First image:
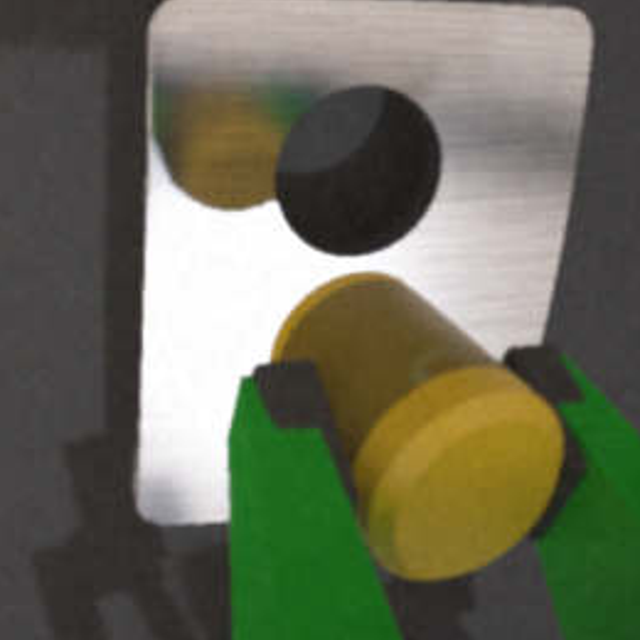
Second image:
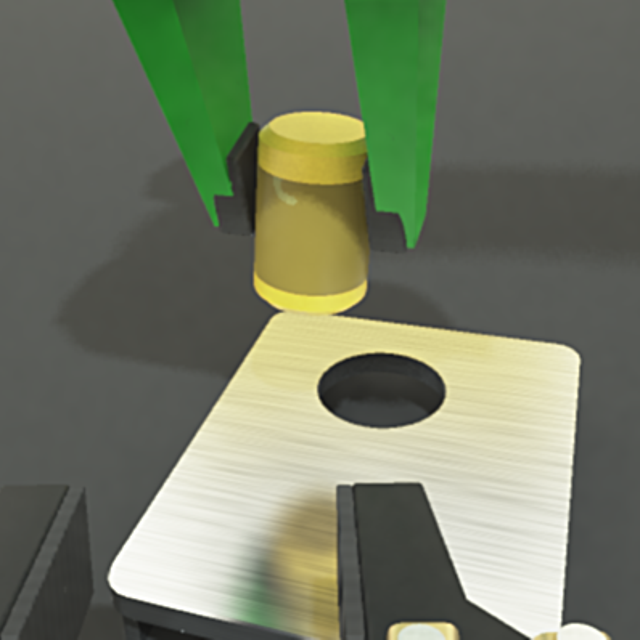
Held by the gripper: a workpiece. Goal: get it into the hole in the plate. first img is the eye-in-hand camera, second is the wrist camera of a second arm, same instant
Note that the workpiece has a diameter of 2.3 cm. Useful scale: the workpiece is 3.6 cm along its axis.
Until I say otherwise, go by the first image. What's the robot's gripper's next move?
Swing the workpiece's rear end 5° left and 3° down in the image, pivoting on its leading end. Shift the workpiece 11.6 mm right and 13.2 mm up in the image. Then push it straight in.
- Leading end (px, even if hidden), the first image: (344, 345)
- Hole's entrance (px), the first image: (361, 174)
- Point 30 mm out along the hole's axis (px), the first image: (438, 249)
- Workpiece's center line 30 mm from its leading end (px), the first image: (452, 471)
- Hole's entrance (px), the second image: (381, 388)
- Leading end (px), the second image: (309, 292)
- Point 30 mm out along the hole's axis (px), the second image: (380, 272)
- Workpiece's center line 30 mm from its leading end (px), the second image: (317, 155)
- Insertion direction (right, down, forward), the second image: [0.05, 0.91, 0.41]
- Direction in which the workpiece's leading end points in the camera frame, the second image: [-0.04, 0.92, 0.39]
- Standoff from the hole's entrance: 30.5 mm
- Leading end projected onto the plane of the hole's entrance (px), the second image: (314, 413)
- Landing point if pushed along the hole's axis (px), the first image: (285, 252)
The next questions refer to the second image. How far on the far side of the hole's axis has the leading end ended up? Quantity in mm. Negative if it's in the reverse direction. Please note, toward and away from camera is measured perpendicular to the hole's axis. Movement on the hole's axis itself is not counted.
-9.2
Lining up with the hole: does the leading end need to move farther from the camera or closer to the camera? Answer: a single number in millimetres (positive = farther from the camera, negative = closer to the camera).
9.2
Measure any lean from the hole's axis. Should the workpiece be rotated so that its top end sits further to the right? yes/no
no
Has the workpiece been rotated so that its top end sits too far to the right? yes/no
yes
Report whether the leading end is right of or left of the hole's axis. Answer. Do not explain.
Left
